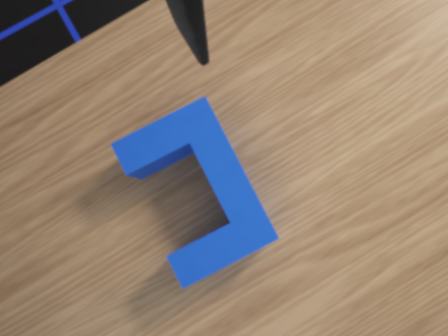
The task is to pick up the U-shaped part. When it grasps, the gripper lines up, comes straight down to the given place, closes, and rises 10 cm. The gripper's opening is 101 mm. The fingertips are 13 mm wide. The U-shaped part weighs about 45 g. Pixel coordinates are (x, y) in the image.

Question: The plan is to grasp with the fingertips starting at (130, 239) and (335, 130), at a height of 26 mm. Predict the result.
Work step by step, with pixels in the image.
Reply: Way in: clear.
Between the pads: nothing. They close 2 mm short of it.
Answer: The fingers miss it, and close on air.
